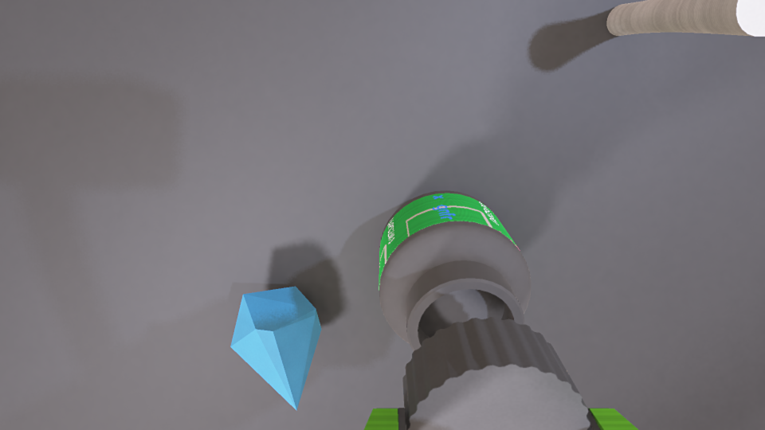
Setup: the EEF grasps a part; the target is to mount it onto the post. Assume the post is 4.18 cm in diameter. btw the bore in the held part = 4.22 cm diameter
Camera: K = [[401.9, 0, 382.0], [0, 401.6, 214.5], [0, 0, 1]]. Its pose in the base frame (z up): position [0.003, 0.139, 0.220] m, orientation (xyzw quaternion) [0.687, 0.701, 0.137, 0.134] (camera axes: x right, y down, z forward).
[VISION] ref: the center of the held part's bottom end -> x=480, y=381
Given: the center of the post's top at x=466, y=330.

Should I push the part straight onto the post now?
Yes. It's lined up and straight, so guide it straight on.
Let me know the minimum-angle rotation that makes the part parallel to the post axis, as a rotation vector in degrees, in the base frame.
[0, 0, 0]
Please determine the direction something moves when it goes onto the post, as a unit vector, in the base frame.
[0.00, 0.00, -1.00]
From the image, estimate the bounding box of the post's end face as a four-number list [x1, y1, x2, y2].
[409, 282, 522, 374]
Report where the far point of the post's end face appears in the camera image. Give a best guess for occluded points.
x=478, y=372
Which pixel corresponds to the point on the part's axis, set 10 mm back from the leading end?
x=489, y=409
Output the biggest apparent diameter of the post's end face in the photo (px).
114
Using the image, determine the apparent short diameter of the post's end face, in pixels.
91
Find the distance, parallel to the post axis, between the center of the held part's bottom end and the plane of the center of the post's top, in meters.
0.0237 m
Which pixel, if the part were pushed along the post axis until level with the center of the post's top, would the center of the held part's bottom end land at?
x=465, y=330
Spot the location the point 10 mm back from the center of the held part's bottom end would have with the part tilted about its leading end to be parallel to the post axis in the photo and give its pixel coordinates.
x=489, y=409
